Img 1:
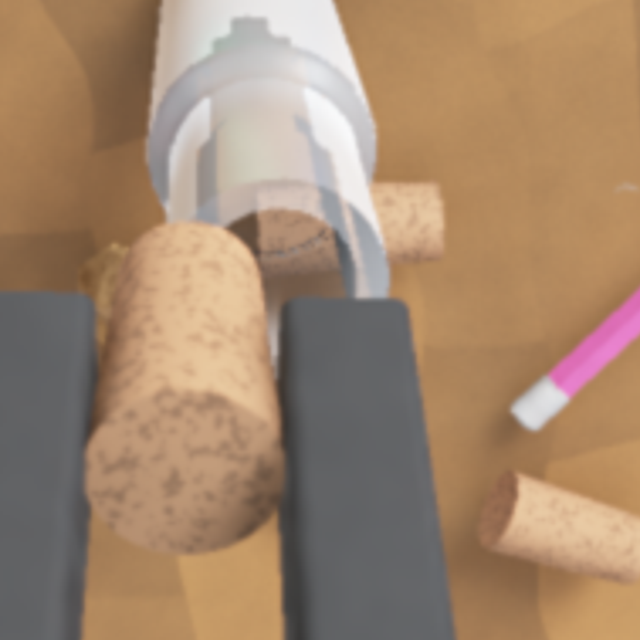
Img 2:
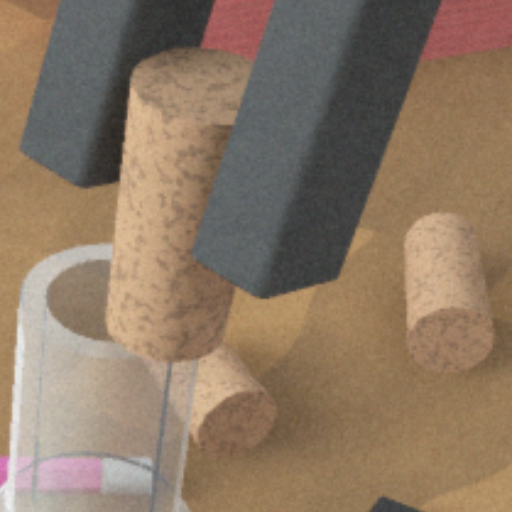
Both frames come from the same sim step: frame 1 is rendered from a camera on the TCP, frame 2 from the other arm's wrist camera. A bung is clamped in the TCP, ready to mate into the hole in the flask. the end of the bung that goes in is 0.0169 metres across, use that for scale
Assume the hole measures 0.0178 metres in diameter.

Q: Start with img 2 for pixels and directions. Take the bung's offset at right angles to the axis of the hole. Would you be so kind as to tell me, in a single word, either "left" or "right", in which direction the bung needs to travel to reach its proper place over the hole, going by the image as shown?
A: left

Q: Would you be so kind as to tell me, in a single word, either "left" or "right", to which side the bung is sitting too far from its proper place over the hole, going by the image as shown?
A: right
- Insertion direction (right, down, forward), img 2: [0.01, 0.70, 0.71]
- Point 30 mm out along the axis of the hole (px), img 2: [131, 108]

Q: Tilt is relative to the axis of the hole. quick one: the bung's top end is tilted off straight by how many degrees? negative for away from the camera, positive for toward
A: -3°

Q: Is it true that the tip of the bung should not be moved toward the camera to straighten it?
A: Yes
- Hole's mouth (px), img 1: [277, 283]
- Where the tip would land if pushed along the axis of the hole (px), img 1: [188, 279]
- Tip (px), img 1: [188, 285]
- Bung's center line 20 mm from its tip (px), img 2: [187, 196]

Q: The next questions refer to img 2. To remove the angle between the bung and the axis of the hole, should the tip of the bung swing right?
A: Yes

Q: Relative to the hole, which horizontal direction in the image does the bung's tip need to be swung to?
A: Right

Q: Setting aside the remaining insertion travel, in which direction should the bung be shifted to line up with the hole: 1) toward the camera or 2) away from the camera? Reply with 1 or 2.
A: 2

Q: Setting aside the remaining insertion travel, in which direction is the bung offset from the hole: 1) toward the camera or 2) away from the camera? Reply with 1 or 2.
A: 1
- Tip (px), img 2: [165, 326]
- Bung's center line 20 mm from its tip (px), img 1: [186, 382]
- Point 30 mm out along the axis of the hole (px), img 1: [292, 419]
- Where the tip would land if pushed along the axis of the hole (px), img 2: [163, 335]
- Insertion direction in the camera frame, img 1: [-0.02, -0.30, 0.95]
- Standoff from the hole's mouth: 2 mm
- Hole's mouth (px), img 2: [112, 300]
